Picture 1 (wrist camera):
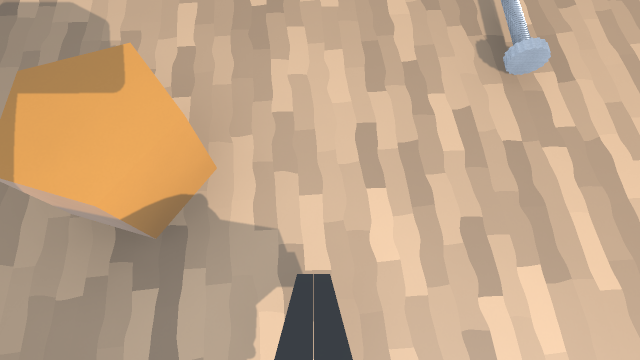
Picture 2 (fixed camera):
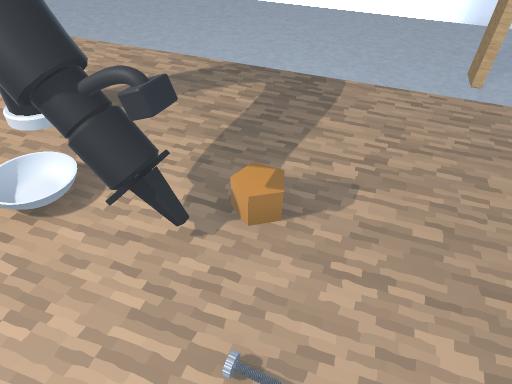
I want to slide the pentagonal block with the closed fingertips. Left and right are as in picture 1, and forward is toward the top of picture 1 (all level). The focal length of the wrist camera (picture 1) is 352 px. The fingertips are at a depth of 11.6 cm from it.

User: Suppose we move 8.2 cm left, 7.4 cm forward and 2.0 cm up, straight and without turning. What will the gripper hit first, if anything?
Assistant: The pentagonal block
